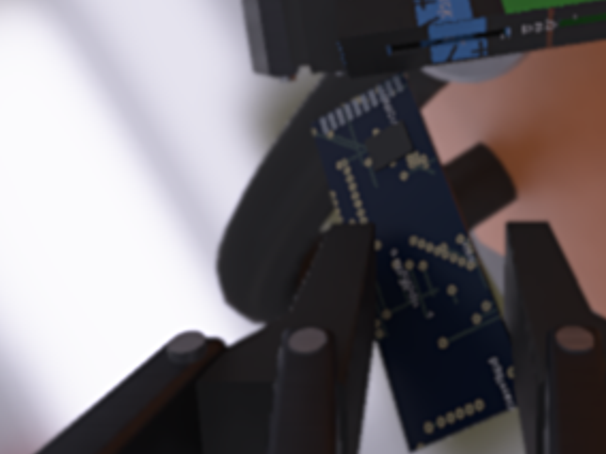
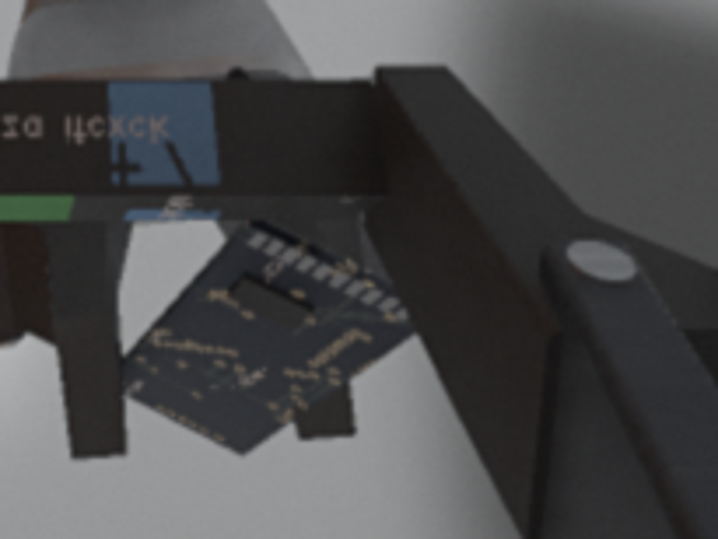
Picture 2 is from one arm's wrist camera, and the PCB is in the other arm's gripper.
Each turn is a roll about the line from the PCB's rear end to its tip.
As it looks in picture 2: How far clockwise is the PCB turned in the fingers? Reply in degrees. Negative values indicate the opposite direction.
25
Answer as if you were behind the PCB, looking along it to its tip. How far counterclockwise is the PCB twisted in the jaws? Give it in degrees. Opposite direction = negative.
25
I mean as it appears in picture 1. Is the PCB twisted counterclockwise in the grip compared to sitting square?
Yes
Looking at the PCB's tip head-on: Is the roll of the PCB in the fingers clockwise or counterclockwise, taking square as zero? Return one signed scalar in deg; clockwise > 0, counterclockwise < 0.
25
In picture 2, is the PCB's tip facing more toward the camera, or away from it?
Toward
